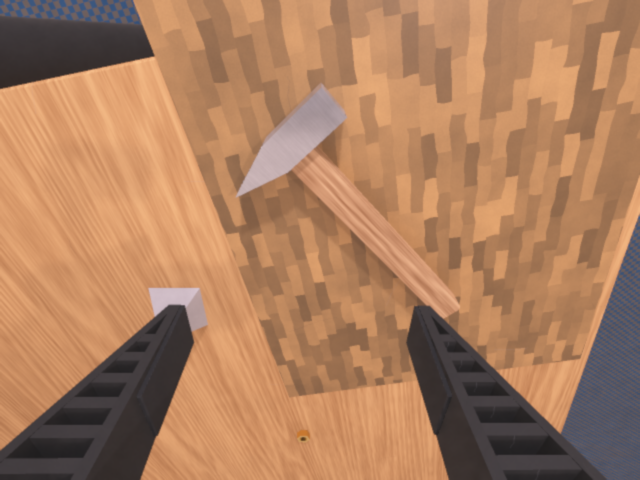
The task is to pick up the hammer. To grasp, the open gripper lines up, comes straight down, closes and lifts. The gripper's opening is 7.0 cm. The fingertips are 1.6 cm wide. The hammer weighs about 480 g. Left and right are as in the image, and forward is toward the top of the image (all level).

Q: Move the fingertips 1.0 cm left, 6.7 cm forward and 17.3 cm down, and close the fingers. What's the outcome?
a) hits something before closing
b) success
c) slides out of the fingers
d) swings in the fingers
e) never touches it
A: e
